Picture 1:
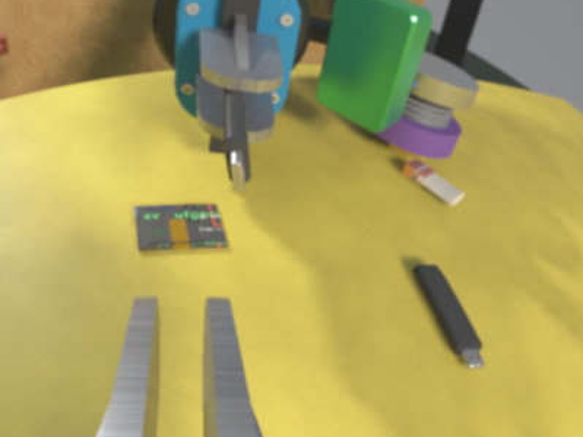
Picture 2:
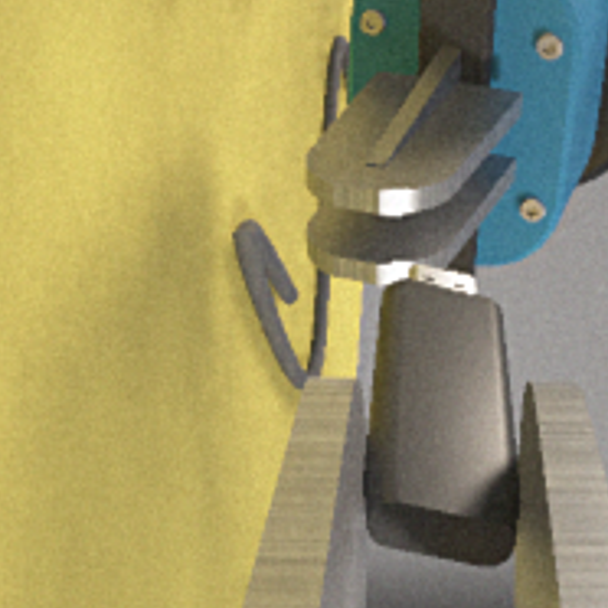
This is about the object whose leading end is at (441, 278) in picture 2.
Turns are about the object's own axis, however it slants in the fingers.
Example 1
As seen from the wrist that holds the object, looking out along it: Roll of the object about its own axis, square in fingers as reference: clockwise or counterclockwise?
Clockwise
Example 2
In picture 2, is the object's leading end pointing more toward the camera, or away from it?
Away
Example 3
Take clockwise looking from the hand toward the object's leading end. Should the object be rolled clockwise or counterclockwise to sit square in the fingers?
Counterclockwise
